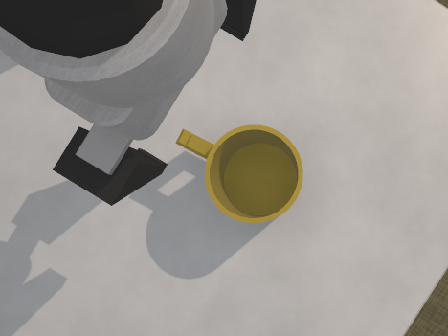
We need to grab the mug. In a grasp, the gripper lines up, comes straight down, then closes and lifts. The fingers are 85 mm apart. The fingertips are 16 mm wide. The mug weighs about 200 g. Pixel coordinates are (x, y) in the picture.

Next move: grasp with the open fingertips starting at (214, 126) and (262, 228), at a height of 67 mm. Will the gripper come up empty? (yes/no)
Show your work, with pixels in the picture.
Way in: clear.
The fingers overlap it by 28 mm from their tips.
Width at the pads: 70 mm
Once gripped, the pads press on it about 10° from head-on.
Weight: about 200 g
Center of mass: (250, 173), 10 mm horizontally from the middle of where it's gripped
The pads can hold that.
Answer: no
